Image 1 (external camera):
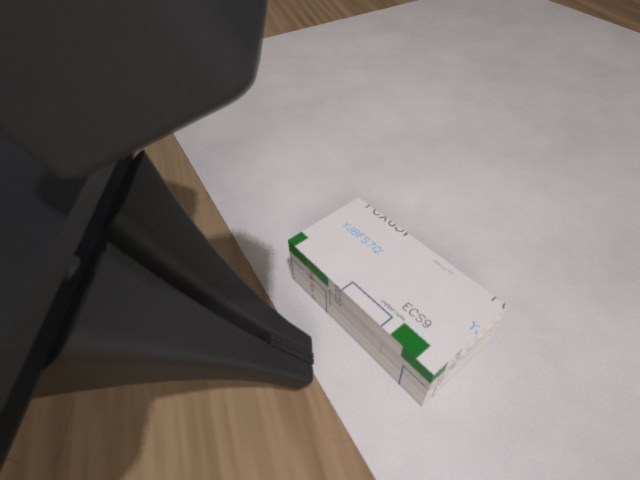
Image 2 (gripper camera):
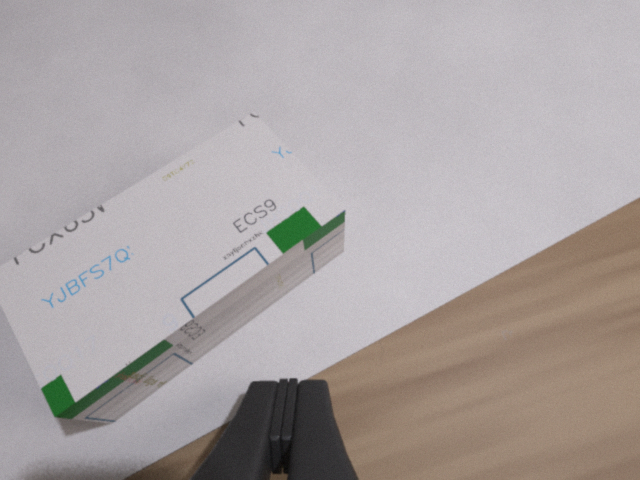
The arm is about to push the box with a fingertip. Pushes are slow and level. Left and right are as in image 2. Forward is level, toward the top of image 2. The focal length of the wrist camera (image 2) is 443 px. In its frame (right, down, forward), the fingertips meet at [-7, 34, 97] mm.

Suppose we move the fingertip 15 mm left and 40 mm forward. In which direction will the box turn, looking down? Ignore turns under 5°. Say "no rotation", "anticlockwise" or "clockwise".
anticlockwise
